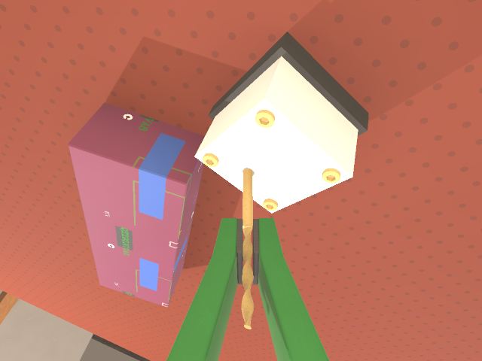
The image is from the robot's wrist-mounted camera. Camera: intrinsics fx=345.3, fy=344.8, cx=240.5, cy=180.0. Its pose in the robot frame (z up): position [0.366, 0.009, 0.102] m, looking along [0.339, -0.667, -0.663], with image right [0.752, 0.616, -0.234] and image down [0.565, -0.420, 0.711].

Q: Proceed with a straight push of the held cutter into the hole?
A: No. Tilt the held cutter's rear end 15° left and 6° farther from the camera, pivoting on its leading end. Move the held cutter 1.1 mm farther from the camera. Then guide it straight in.
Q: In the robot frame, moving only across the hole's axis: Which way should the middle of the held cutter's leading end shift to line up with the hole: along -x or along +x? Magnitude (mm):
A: +x, 0.8 mm
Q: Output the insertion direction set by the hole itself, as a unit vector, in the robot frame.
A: [0.00, 0.08, -1.00]
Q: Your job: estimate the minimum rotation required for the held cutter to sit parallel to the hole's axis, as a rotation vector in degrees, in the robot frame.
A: [11, -11, -1]
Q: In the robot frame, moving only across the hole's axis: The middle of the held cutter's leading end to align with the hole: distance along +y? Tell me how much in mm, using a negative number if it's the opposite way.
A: -0.8
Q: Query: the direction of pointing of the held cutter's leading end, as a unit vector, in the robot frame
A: [-0.19, -0.12, -0.97]
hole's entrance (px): (248, 172)
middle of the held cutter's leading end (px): (247, 171)
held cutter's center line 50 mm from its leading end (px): (247, 284)
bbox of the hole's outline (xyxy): [242, 167, 254, 176]
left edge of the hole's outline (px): (242, 169)
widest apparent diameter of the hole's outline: 13 px
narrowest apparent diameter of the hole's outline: 8 px
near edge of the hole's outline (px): (249, 168)
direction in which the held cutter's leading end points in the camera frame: [0.01, -0.75, 0.66]
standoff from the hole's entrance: 0.6 mm
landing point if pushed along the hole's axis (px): (248, 170)
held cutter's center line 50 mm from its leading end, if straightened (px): (206, 280)
